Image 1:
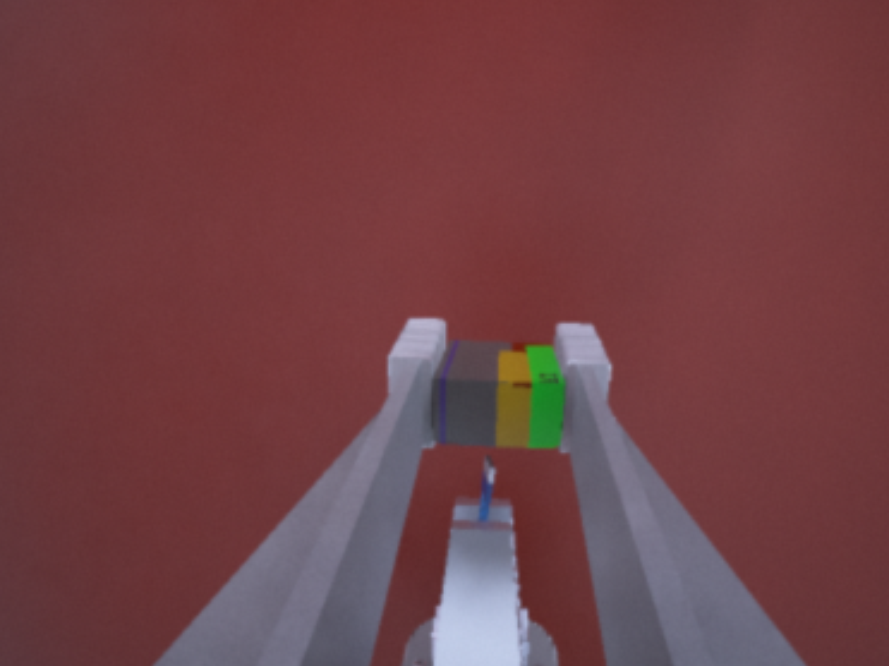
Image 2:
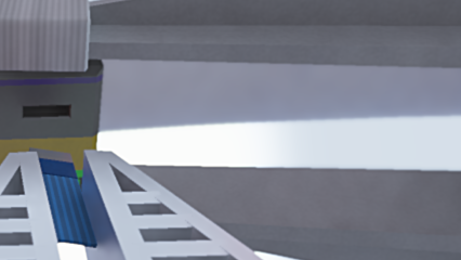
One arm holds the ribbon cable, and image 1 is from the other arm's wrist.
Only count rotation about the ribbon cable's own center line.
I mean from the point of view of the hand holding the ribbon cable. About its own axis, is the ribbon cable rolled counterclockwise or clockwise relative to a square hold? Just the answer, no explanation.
clockwise
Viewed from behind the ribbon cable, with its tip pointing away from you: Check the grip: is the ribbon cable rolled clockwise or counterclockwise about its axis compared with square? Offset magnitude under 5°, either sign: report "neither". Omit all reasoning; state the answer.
clockwise
